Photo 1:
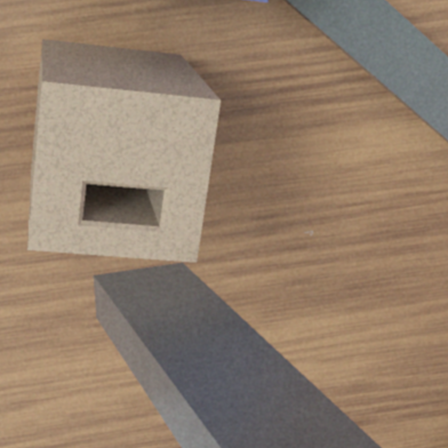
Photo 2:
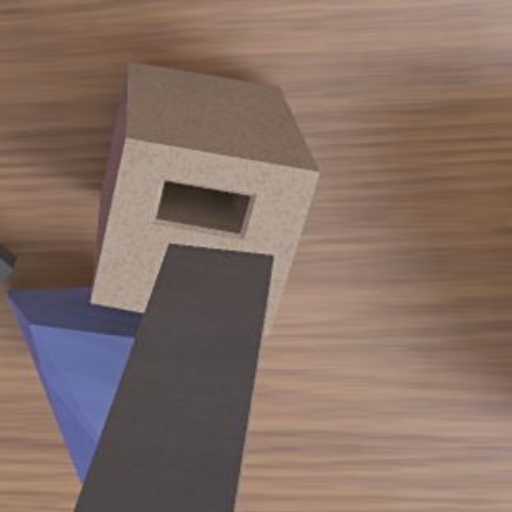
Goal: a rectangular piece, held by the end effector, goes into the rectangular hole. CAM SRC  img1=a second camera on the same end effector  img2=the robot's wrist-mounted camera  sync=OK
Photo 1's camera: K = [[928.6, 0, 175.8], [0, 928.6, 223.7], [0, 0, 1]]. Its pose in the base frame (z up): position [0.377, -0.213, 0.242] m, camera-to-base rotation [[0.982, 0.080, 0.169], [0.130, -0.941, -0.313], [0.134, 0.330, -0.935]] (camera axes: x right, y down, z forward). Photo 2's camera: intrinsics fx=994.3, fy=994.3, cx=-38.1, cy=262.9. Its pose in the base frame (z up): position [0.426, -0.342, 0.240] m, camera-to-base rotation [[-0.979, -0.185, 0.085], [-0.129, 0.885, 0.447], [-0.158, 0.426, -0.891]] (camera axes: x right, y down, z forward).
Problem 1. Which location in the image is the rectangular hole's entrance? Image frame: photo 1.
(123, 206)
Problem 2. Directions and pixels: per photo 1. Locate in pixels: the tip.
(139, 289)
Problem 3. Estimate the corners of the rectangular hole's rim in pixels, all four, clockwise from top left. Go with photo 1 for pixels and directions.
(86, 184), (164, 191), (160, 228), (82, 221)
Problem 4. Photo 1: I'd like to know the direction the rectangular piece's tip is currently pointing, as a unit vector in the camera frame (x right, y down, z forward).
[-0.31, -0.25, 0.92]
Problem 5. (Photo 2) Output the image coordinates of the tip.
(218, 270)
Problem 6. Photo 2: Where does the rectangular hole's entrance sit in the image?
(202, 209)
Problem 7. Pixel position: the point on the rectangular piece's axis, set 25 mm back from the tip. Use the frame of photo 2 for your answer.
(197, 356)
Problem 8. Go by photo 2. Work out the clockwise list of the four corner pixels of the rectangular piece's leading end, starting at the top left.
(168, 243), (274, 255), (269, 298), (166, 285)
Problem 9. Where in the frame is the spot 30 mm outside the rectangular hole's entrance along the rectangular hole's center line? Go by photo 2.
(213, 278)
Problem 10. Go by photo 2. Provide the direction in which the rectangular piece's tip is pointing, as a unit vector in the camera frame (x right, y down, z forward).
[0.33, -0.47, 0.82]
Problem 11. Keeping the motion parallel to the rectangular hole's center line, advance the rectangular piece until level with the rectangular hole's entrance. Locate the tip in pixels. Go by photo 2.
(205, 190)
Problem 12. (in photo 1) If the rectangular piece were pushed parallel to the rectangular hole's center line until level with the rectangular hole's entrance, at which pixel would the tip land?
(123, 223)
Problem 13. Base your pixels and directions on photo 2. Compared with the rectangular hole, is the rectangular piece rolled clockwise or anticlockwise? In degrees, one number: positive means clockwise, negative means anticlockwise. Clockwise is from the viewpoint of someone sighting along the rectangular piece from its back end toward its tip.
-9
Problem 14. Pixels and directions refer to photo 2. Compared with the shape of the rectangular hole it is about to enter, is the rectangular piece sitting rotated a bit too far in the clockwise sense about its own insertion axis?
No
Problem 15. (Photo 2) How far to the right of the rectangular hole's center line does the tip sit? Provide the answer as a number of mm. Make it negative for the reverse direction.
+1.0
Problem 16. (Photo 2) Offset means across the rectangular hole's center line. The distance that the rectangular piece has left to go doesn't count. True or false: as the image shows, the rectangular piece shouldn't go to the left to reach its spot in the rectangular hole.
False
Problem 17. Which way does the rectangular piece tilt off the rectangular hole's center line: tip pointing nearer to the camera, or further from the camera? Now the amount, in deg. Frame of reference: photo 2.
1 deg nearer
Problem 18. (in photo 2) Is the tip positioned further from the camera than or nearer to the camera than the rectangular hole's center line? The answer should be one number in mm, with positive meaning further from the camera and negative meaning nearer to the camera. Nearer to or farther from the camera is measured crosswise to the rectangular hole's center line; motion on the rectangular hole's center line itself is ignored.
-3.6
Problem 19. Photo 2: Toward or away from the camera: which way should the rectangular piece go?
Away from the camera
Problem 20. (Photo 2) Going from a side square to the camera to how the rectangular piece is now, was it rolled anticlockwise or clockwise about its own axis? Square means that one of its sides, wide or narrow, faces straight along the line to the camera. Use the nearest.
anticlockwise
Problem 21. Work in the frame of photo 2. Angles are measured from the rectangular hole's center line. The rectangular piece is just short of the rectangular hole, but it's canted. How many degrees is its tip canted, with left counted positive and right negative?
-11°
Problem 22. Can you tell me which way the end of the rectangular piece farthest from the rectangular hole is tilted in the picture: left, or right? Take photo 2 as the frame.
Left
